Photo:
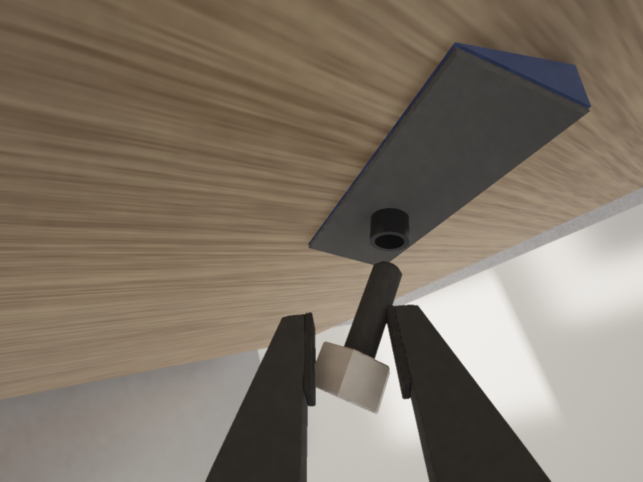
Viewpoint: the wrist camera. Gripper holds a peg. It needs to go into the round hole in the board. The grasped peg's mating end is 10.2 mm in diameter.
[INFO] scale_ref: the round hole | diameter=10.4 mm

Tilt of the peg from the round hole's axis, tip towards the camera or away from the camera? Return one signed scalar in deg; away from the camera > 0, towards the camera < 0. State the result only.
-3
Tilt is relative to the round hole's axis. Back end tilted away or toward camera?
away
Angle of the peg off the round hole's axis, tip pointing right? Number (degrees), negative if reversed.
17
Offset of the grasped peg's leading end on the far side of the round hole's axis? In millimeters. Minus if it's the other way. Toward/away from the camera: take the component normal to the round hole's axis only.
0.0
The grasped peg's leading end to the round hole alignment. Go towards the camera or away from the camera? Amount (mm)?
0.0 mm
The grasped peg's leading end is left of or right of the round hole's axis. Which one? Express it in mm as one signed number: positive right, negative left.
0.0
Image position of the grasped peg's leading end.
(389, 266)
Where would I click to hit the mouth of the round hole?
(389, 242)
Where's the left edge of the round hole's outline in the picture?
(374, 241)
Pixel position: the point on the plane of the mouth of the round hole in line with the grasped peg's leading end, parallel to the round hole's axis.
(389, 242)
